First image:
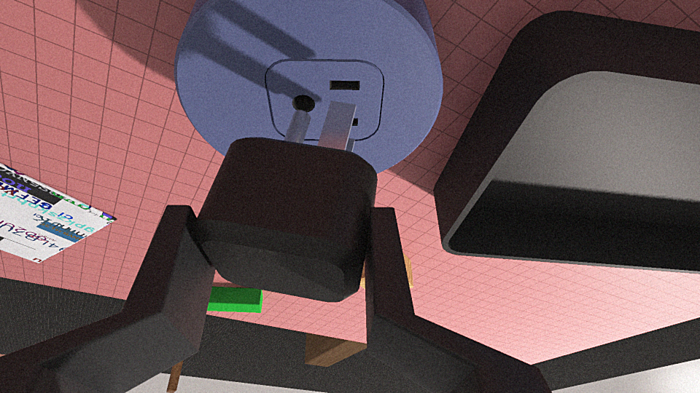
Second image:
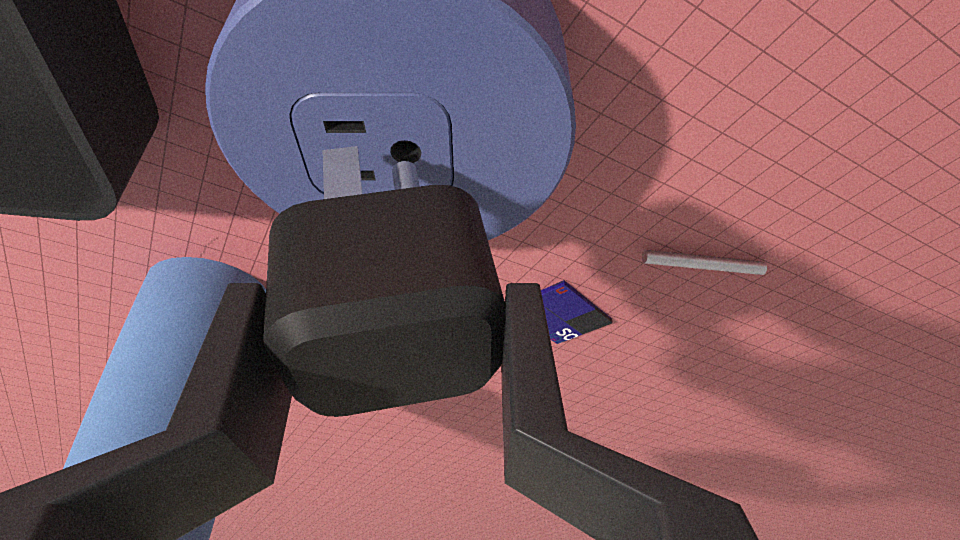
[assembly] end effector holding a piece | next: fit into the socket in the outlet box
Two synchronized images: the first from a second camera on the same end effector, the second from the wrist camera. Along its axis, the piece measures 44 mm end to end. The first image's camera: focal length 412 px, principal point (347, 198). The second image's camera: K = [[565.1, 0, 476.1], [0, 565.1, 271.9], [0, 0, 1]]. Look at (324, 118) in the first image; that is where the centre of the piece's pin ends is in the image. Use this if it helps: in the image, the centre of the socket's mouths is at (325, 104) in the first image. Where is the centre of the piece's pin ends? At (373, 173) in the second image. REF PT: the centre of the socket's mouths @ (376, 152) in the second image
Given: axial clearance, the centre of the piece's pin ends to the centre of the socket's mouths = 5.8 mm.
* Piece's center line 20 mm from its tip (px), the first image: (305, 179)
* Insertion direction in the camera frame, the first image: [0.00, -0.81, 0.59]
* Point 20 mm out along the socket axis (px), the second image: (364, 228)
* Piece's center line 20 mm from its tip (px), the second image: (382, 248)
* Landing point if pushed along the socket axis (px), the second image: (376, 152)
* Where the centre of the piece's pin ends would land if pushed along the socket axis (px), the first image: (325, 103)
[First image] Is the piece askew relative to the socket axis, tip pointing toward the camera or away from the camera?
Toward
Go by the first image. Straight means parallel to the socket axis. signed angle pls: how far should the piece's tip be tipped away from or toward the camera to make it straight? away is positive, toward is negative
+4°
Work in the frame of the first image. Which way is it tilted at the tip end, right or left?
right
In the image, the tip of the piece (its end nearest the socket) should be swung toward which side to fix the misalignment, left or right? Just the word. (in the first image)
left
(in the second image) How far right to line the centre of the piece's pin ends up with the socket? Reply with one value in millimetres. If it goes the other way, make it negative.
-0.1
